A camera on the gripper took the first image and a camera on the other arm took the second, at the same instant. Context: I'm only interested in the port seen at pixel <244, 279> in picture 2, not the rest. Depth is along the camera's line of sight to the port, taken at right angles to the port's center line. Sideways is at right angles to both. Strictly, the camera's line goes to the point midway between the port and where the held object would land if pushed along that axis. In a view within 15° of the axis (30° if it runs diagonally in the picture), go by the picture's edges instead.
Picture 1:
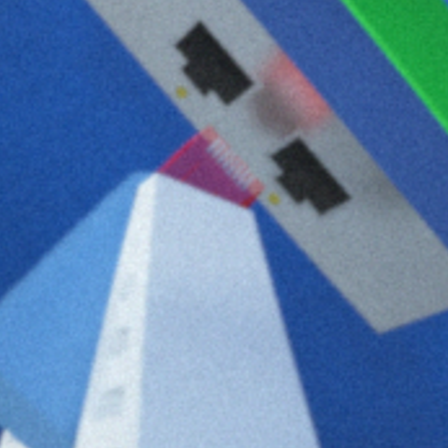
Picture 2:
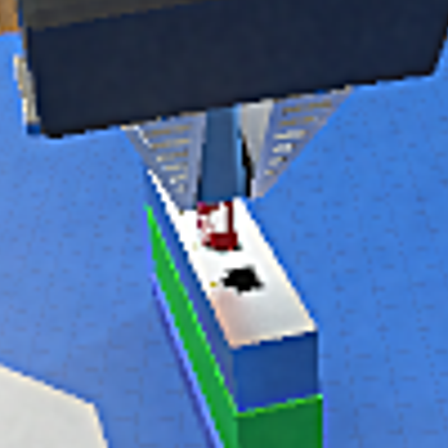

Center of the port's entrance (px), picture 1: (310, 177)
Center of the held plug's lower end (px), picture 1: (225, 165)
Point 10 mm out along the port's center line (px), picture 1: (280, 216)
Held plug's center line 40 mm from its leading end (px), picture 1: (46, 363)
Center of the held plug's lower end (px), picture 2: (220, 238)
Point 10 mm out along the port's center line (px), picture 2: (241, 247)
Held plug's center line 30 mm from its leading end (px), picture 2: (211, 139)
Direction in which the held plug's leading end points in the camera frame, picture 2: [0.09, 0.81, 0.58]
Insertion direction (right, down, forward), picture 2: [0.10, 0.81, 0.58]
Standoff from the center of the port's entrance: 8.1 mm
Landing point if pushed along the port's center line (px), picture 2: (222, 264)
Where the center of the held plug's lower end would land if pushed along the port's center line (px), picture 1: (252, 136)

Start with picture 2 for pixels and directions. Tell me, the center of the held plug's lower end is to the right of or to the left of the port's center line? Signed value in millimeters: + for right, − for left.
-5.5

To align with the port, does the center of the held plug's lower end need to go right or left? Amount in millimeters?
Right, 5.5 mm

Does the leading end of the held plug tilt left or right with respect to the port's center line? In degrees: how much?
Left, 1 degree

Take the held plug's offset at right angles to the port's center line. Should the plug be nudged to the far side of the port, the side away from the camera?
No

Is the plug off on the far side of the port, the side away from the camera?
Yes
